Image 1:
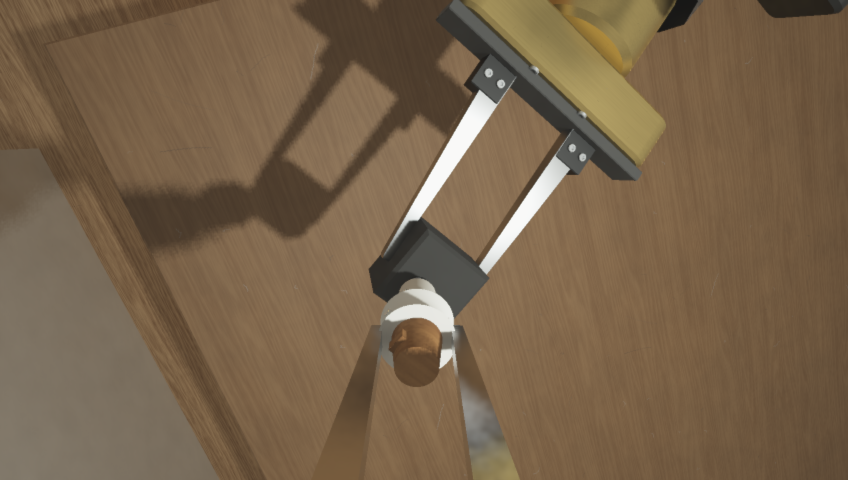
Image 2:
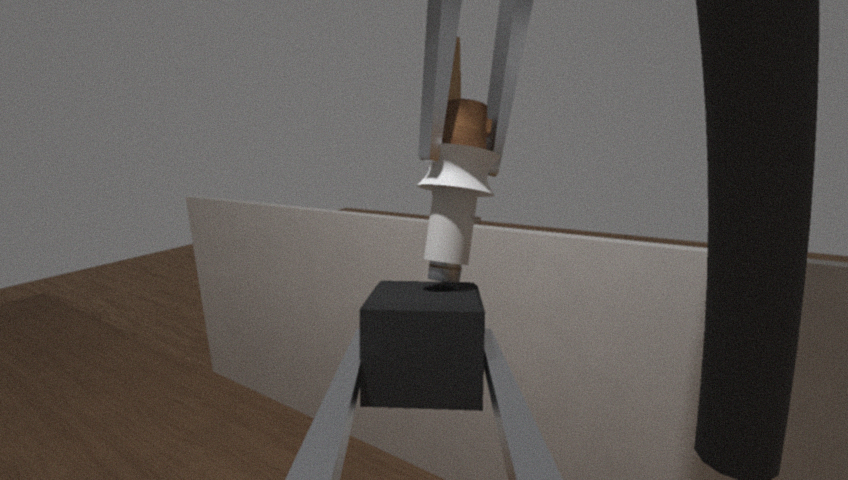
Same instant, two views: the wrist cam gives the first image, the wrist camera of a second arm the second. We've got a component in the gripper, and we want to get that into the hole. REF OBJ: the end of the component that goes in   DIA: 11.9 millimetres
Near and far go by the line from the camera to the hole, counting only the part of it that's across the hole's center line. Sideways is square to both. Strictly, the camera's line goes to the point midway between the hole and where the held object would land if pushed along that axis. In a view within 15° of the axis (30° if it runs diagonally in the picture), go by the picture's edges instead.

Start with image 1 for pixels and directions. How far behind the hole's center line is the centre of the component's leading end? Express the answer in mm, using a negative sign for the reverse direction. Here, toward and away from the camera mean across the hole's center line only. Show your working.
Image 1: tip at (417, 289), hole at (416, 289)
Image 2: tip at (443, 280), hole at (440, 288)
Let g be the gap along the axis, d the offset away from image 1's camera, and s the offset to the right in image 1
s ≈ 0.3 mm
In image 1 it looks -0.1 mm out along the axis: 0.41 g + 0.91 d = -0.1
In image 2 it looks 2.9 mm out along the axis: 0.98 g + 0.1 d - 0.19 s = 2.9
Solving: g = 3.2 mm, d = -1.5 mm
So: -1.5

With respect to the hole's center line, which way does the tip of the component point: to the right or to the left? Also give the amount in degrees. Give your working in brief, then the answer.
Tip at (417, 289)
50 mm back along its center line: (416, 345)
If it were straight, that would be at (440, 342)
The difference has a component of 22.8 px to the left
At about 2.83 px/mm, that's 22.8 / 2.83 = 8.1 mm
Its back end leans asin(8.1 / 50) = 9° that way, so its tip points to the right
So: right, 9°

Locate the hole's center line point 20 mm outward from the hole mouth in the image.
(424, 307)

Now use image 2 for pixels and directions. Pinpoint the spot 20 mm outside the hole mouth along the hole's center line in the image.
(440, 233)

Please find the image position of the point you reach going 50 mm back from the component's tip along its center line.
(462, 144)

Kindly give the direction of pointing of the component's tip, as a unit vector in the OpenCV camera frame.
[-0.13, 0.99, 0.00]

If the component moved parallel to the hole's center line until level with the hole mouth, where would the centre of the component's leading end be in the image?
(443, 288)

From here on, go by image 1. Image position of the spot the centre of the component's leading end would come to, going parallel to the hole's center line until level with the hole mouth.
(416, 286)
